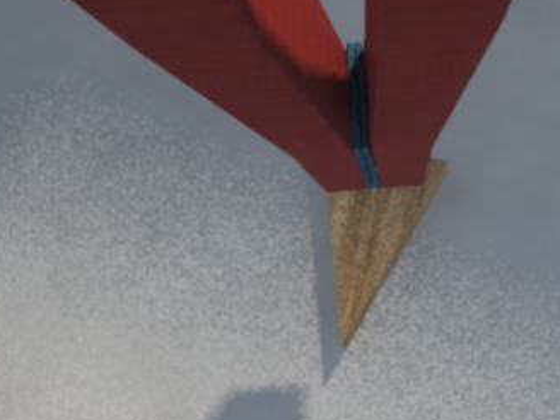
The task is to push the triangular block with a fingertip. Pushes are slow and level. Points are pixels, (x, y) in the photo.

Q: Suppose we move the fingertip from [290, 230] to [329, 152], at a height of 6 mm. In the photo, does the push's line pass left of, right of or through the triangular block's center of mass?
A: Left of it

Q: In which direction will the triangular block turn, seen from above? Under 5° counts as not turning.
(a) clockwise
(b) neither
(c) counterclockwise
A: a
